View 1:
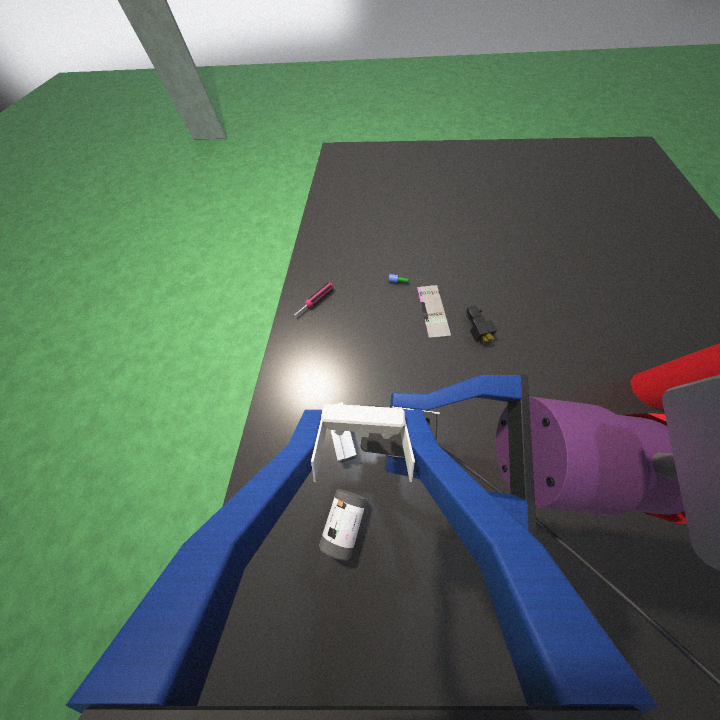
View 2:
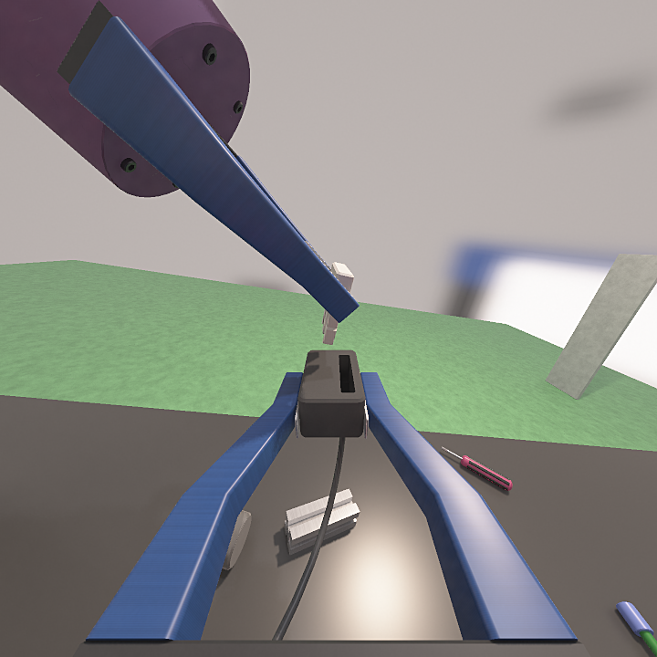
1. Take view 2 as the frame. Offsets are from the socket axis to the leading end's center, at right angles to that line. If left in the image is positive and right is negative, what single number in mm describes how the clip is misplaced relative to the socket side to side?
+10.9 mm

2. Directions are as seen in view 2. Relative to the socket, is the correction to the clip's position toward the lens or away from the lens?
Toward the lens

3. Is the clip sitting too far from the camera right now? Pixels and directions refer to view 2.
Yes

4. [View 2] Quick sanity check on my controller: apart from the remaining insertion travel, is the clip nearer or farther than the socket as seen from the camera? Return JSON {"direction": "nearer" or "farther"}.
{"direction": "farther"}

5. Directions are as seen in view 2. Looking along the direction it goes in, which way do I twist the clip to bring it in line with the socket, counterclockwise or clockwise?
Twist it 3° clockwise.

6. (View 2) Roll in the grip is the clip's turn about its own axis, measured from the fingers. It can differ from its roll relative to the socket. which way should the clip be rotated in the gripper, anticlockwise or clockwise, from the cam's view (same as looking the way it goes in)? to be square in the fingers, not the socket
anticlockwise

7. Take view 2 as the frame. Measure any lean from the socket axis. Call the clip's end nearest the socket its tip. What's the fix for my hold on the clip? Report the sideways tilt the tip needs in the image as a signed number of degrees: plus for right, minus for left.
13°

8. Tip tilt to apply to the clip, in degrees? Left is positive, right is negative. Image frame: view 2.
-13°
